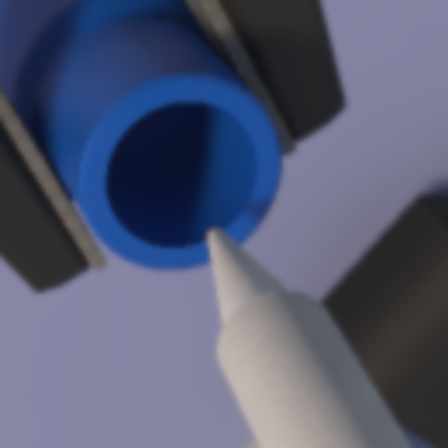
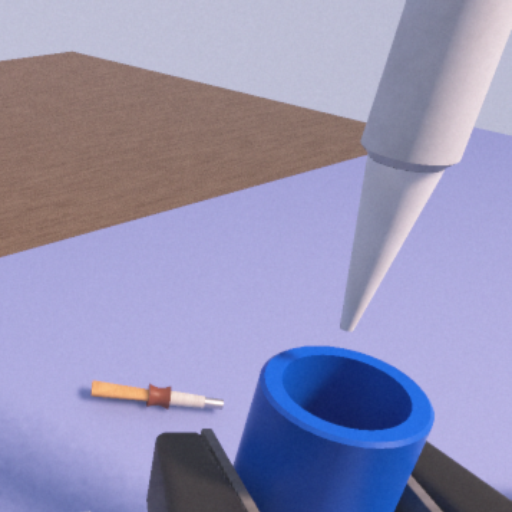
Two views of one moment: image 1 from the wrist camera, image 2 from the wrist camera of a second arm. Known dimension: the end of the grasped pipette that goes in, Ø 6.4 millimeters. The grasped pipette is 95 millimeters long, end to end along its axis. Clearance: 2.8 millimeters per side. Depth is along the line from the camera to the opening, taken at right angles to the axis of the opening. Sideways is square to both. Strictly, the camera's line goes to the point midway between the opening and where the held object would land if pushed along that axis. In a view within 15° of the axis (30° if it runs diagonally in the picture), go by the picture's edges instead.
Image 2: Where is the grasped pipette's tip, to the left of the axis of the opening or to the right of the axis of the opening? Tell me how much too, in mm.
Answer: Left, 2 mm
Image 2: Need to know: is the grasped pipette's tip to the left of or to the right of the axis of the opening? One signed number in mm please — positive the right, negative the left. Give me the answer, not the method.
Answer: -2
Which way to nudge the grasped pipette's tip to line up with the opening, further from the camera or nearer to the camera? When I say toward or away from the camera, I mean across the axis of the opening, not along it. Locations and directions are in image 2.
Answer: Nearer
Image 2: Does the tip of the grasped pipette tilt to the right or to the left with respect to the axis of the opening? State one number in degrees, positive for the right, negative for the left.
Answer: -0.1
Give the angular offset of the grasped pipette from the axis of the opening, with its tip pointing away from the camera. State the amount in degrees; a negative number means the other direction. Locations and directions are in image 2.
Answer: -5.1
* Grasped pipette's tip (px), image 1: (215, 235)
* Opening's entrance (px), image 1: (181, 175)
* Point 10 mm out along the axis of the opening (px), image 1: (211, 216)
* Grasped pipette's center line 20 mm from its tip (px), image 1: (281, 353)
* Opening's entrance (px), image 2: (345, 390)
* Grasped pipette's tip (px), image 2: (346, 328)
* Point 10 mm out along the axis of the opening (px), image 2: (377, 305)
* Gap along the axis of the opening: 5 mm
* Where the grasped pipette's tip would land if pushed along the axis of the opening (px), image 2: (332, 367)
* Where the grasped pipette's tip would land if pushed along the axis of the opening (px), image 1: (201, 215)
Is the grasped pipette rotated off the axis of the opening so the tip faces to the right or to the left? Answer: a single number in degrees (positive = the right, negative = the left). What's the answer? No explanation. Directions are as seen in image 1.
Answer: 0.0
